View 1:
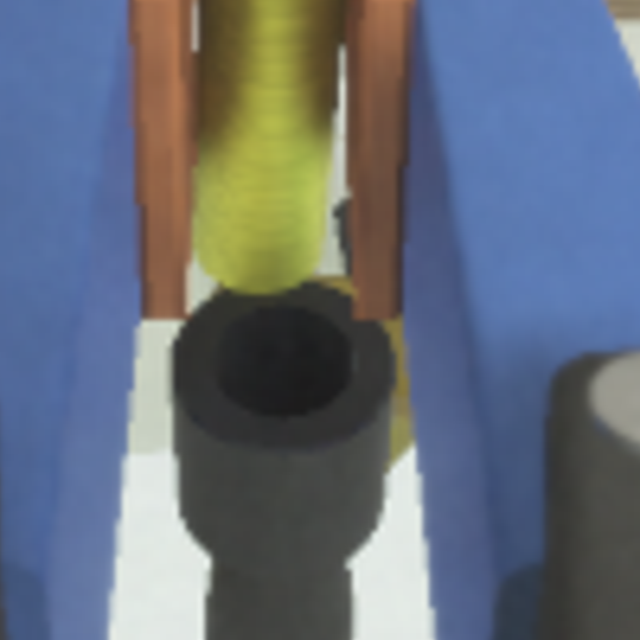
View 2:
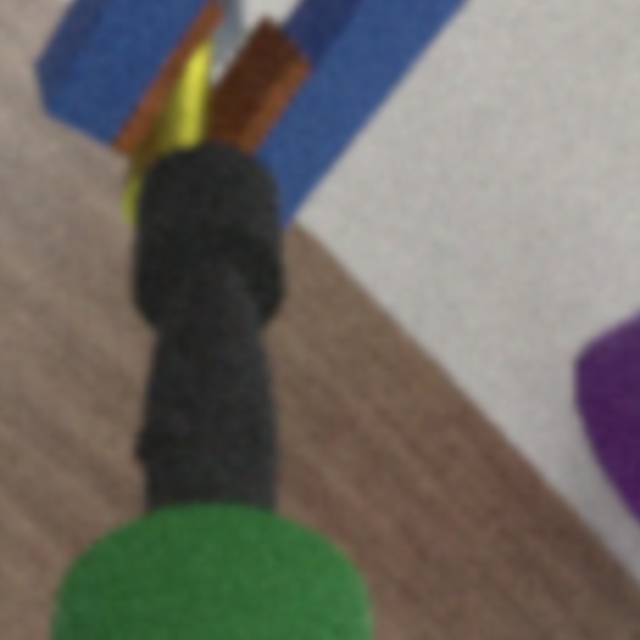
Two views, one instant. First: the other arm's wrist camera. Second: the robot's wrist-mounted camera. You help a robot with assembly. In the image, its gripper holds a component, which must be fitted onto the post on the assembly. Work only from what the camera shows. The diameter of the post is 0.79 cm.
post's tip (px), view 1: [257, 243]
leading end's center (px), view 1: [282, 360]
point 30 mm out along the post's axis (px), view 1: [240, 518]
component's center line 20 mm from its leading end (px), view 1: [280, 538]
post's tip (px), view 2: [162, 207]
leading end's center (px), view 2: [207, 200]
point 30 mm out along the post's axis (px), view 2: [145, 393]
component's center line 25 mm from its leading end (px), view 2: [209, 364]
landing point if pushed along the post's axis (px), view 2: [208, 177]
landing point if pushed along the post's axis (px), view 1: [286, 313]

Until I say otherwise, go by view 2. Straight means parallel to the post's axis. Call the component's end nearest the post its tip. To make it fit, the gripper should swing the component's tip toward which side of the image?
Right

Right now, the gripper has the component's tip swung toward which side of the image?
Left

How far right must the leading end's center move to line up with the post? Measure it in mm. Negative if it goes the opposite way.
-4.2

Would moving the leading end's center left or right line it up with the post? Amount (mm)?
4.2 mm left

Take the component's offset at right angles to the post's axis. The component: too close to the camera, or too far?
Too close

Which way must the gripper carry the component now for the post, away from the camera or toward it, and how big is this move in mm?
Away from the camera, 3.8 mm.

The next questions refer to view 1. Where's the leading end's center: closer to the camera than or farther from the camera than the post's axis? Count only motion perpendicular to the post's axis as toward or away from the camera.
closer

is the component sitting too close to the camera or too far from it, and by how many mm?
too close to the camera, 5.3 mm
